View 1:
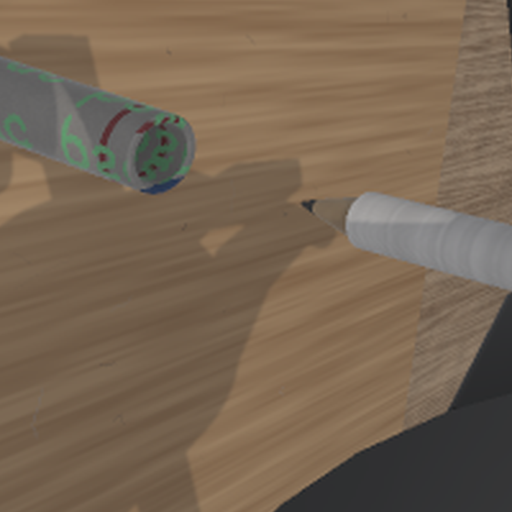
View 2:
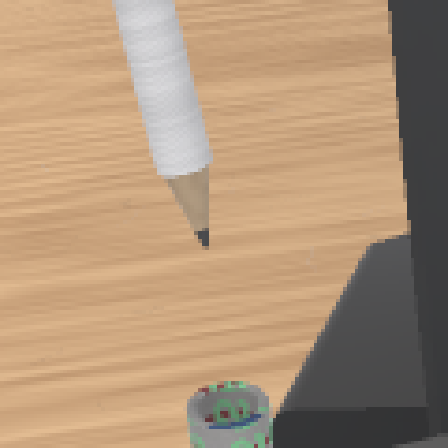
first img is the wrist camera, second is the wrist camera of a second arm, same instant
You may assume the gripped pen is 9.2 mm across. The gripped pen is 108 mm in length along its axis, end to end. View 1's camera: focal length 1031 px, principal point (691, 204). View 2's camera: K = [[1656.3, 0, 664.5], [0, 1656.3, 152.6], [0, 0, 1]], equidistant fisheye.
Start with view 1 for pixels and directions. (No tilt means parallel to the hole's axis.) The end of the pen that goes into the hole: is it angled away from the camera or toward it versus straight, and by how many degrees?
Away from the camera, 10°
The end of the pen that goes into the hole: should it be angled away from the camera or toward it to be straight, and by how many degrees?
Toward the camera, 10°
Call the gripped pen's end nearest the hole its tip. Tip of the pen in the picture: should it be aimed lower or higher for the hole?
higher
